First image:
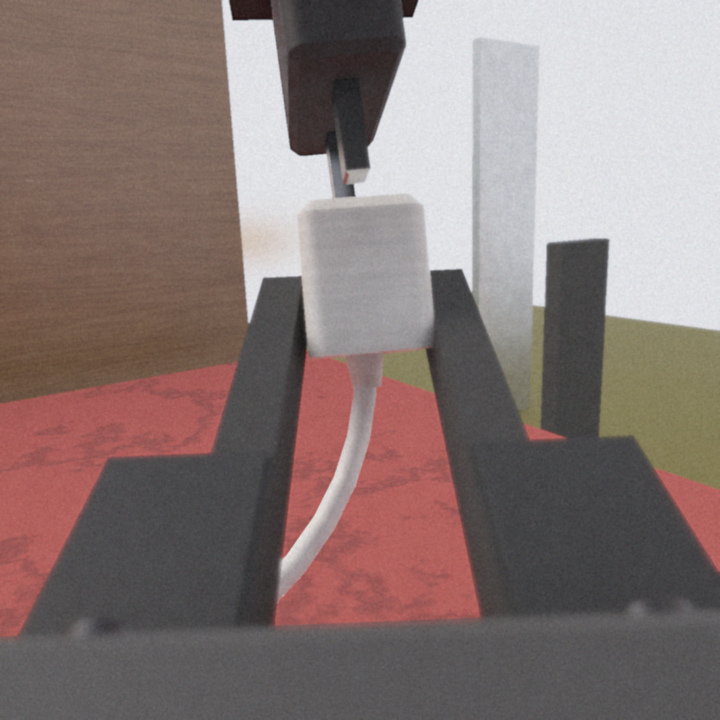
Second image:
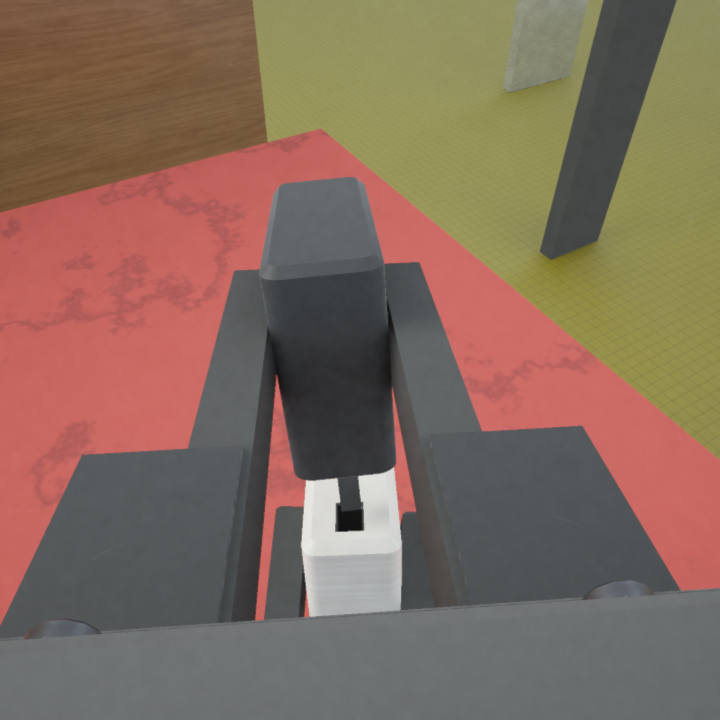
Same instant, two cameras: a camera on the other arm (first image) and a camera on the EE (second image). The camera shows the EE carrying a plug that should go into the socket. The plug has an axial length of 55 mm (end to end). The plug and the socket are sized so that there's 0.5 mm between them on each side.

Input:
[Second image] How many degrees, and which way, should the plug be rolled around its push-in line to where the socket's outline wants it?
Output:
2° clockwise.
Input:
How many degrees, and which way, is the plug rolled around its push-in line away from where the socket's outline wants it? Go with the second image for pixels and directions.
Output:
2° counterclockwise.
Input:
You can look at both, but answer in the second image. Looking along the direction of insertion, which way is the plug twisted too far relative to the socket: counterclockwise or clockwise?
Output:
counterclockwise
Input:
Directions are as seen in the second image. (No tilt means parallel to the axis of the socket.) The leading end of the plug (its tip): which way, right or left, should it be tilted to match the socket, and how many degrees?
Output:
Left, 3°
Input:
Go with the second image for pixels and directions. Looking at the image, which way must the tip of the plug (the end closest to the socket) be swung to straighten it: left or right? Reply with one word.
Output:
left
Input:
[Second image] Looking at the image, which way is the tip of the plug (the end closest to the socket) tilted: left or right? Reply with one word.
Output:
right
